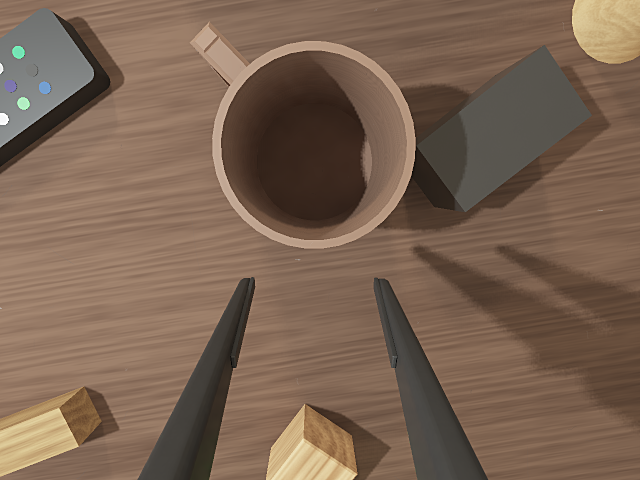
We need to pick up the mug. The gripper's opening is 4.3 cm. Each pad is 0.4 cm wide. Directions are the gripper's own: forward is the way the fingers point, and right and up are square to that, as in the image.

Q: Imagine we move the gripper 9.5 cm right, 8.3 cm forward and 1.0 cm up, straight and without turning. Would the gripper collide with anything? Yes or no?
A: Yes

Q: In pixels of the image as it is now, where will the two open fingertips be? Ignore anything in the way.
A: [452, 180] and [532, 181]

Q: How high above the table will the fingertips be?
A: 5.1 cm

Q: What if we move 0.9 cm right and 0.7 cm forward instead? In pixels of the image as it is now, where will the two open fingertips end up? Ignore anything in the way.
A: [282, 271] and [395, 271]

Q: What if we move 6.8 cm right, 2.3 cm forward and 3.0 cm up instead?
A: [437, 182] and [548, 183]

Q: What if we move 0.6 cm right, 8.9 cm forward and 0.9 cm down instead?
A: [287, 208] and [362, 208]

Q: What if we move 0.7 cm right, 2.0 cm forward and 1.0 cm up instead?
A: [278, 232] and [386, 232]

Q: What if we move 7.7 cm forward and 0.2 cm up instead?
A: [274, 197] and [355, 198]

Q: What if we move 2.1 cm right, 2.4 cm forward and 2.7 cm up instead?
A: [312, 188] and [423, 188]

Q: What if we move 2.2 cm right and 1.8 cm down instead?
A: [316, 321] and [427, 321]
